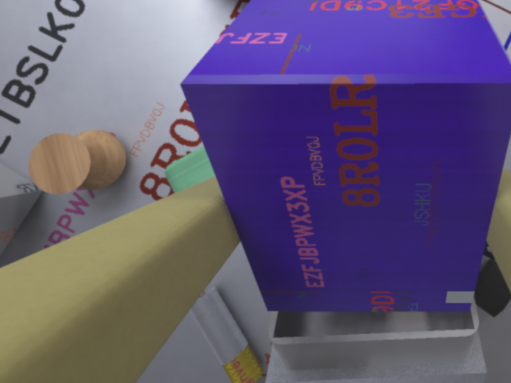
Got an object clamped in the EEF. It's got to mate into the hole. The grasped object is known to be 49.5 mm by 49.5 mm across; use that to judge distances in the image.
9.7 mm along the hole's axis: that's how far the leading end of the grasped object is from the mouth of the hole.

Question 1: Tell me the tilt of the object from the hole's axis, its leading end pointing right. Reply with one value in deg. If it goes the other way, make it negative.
-1

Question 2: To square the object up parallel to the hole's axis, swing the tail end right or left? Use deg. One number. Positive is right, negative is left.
-1

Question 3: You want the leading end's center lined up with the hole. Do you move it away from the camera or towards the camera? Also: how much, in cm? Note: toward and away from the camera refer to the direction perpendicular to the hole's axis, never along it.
Away, 0.12 cm

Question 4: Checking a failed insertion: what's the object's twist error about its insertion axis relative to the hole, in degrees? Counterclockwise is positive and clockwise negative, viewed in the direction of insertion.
-2°

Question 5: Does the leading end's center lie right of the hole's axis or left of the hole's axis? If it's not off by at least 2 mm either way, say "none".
none

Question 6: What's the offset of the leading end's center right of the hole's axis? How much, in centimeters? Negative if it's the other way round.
-0.01

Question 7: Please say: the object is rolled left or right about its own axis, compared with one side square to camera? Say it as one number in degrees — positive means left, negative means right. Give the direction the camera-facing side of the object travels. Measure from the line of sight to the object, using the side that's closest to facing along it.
5

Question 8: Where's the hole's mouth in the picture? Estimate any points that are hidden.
[373, 244]

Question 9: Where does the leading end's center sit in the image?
[372, 228]

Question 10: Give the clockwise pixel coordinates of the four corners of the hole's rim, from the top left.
[303, 184], [444, 179], [474, 329], [272, 337]

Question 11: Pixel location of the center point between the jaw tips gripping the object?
[370, 175]

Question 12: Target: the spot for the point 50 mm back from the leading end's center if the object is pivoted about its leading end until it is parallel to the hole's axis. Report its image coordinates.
[363, 89]

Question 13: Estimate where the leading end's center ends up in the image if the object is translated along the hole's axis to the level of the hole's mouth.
[373, 247]

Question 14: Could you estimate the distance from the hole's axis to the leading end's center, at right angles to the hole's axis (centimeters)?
0.12 cm
